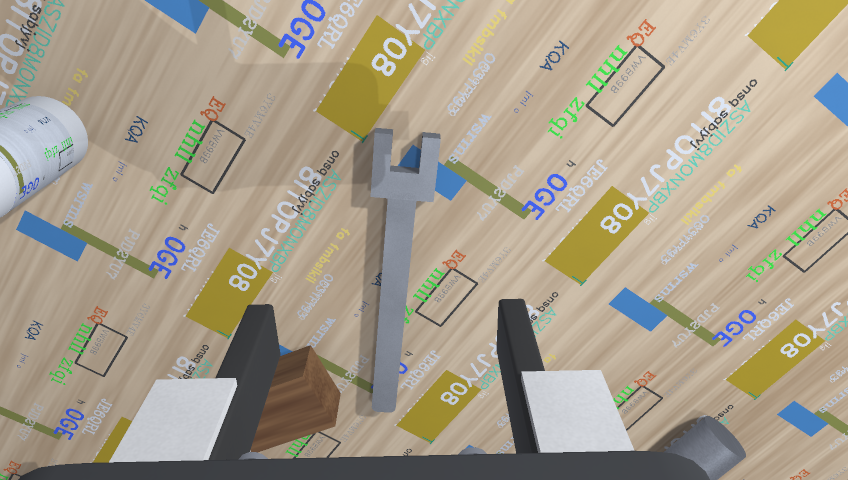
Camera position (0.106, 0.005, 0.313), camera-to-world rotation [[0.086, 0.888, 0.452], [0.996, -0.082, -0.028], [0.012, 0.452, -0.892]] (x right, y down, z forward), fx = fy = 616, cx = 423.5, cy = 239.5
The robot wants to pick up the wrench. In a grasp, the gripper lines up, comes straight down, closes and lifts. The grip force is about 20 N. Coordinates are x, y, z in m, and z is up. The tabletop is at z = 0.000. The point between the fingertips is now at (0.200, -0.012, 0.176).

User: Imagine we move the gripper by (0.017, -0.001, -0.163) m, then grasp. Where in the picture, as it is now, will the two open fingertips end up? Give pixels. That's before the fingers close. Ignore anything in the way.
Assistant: (344, 173) and (458, 171)

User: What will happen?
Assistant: The fingers miss it, and close on air.

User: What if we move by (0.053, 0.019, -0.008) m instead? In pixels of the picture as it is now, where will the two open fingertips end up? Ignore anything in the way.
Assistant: (372, 445) and (557, 441)

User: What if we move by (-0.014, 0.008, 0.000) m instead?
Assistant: (297, 284) and (525, 279)
